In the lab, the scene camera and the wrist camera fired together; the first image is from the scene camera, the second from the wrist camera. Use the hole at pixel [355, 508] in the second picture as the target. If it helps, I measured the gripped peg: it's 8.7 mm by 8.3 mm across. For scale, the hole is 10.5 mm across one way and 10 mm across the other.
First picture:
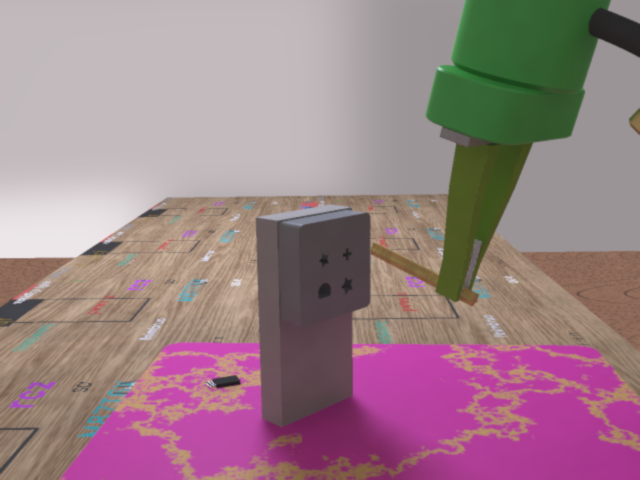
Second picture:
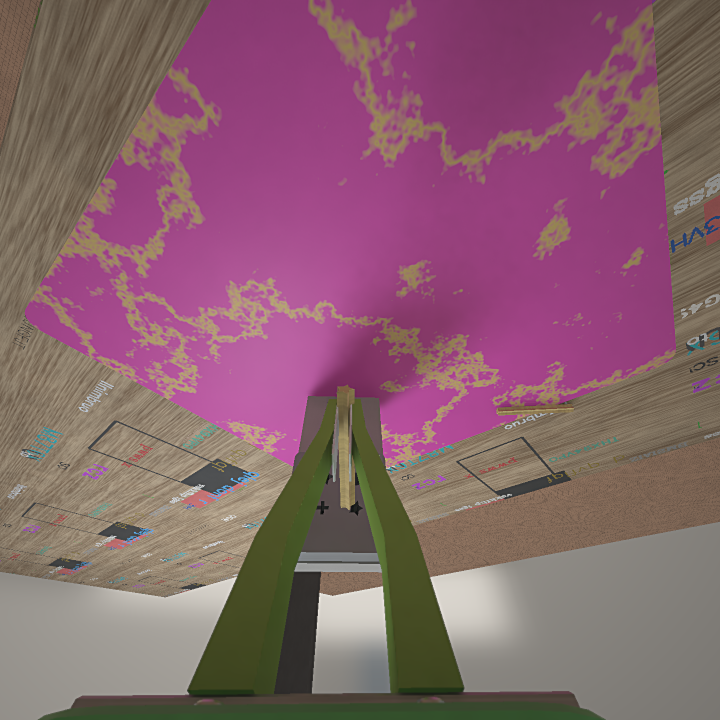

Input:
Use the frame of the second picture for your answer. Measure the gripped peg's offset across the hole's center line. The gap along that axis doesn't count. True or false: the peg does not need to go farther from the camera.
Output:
False
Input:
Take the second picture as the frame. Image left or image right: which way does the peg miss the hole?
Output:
Image left
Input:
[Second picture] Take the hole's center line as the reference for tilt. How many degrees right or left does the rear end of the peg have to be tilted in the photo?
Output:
2.9° right.
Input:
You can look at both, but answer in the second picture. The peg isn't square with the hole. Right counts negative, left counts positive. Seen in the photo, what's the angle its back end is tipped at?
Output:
2.9°
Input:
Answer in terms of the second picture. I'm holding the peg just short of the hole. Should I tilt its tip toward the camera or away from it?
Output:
Away from the camera.
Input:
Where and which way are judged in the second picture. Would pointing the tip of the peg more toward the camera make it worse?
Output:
Yes
